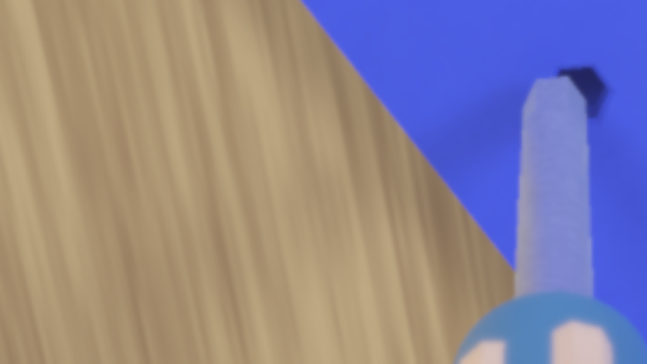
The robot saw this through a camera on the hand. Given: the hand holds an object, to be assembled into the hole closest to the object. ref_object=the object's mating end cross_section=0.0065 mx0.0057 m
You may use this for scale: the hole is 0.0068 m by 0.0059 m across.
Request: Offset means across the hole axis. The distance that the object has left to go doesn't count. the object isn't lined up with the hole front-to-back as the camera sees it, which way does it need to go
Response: back, away from the camera
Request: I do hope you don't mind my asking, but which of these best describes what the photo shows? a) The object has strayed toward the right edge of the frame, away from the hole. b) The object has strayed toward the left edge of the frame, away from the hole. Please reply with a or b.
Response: b
